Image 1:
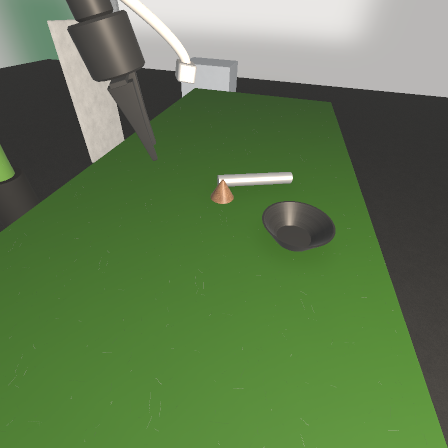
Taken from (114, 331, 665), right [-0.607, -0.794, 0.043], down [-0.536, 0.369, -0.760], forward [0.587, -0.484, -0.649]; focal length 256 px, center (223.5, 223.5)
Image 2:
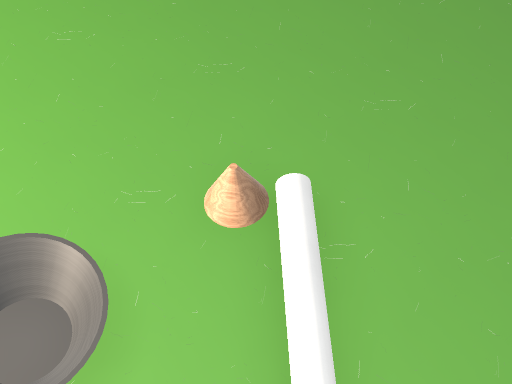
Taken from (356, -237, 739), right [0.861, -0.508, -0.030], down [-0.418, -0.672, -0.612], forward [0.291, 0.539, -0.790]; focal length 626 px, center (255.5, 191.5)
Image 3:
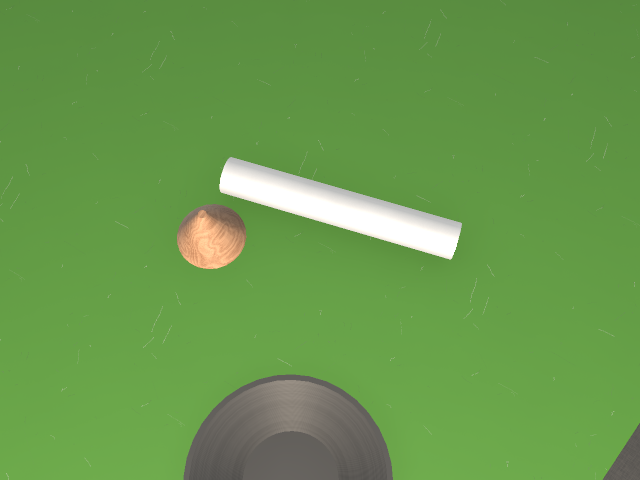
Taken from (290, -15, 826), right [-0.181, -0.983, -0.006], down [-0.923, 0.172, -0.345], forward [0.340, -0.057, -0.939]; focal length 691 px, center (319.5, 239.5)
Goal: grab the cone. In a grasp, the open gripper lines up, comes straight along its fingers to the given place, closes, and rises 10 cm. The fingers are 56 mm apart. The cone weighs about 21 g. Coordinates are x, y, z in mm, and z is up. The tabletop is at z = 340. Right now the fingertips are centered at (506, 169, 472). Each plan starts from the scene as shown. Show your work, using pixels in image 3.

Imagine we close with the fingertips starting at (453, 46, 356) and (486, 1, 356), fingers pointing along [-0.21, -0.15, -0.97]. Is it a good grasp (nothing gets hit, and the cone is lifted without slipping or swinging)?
Open fingertips: (198, 271) and (254, 218)
Their height above the table: 16 mm
Way in: clear.
The fingers overlap it by 13 mm from their tips.
They only catch its edge, so the first finger pushes it aside.
Answer: No

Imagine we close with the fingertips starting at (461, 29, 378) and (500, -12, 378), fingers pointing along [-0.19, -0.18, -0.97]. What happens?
Open fingertips: (217, 246) and (266, 185)
Their height above the table: 38 mm
Way in: clear.
Between the pads: nothing. They close 10 mm to the side of it.
Answer: The fingers miss it, and close on air.
